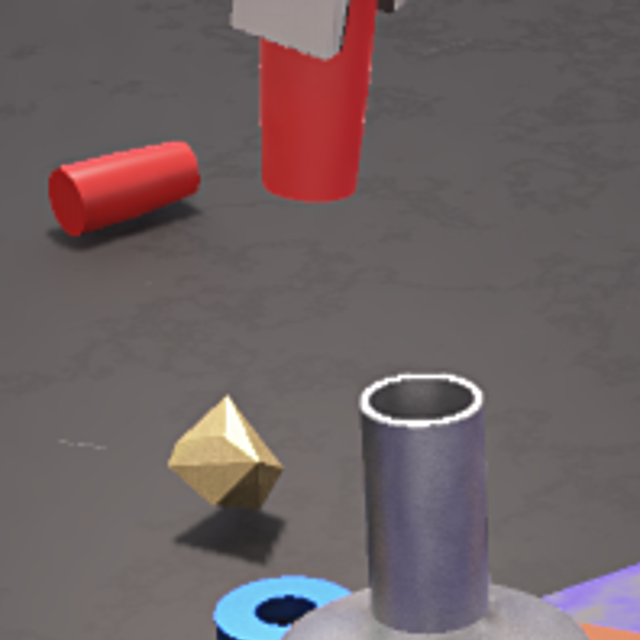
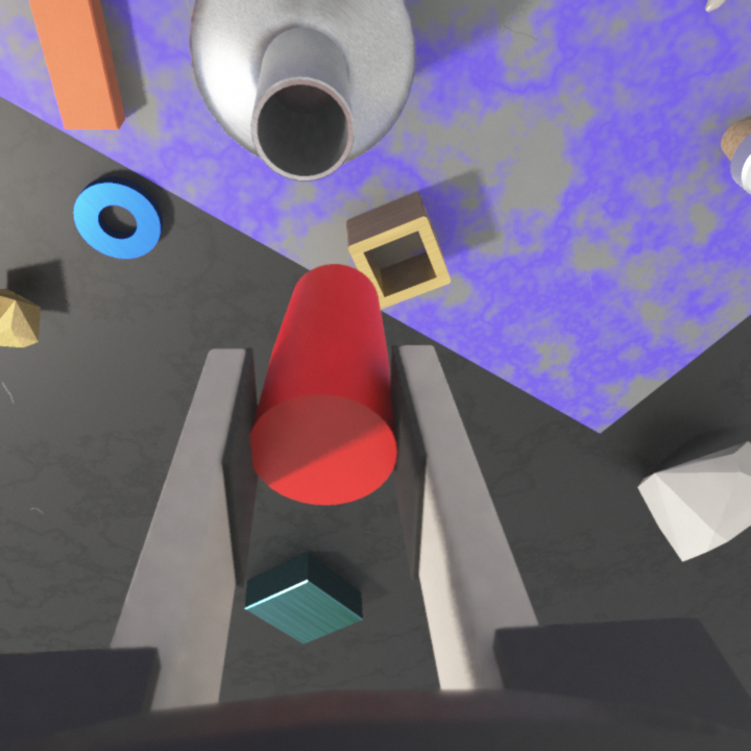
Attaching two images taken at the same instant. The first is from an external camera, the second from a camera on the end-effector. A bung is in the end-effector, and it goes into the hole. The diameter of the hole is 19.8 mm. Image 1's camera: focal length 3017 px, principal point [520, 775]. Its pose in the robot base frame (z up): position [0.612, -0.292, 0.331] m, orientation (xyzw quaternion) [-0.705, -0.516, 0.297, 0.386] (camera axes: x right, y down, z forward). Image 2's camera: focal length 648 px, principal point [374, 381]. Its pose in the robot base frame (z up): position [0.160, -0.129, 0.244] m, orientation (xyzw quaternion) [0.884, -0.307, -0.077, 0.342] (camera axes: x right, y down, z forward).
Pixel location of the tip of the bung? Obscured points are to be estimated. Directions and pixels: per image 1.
[309, 186]
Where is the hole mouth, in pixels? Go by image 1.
[421, 399]
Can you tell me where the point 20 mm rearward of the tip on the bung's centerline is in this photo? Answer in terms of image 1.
[314, 73]
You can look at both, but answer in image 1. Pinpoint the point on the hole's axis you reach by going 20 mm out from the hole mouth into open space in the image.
[417, 296]
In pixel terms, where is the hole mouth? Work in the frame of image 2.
[303, 132]
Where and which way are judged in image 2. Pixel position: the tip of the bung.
[335, 303]
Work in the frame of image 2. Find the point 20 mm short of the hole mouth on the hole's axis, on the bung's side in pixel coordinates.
[302, 169]
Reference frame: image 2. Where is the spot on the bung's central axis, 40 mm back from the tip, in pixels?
[323, 445]
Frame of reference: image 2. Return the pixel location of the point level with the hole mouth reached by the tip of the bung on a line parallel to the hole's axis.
[330, 206]
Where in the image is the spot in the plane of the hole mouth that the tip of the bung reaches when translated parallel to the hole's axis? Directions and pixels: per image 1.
[321, 398]
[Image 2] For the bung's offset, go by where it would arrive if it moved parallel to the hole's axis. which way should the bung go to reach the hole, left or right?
left
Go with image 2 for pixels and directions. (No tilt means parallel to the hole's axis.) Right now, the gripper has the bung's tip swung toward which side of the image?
Right
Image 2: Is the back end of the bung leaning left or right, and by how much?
Left, 4°
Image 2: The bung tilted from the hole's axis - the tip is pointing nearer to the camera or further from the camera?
Further
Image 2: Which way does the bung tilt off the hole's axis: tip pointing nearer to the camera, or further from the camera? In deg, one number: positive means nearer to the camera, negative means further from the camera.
-5
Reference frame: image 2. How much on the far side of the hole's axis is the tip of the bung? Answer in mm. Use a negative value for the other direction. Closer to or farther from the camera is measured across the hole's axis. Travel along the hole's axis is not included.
17.2
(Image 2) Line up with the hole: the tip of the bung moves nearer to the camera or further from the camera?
Nearer
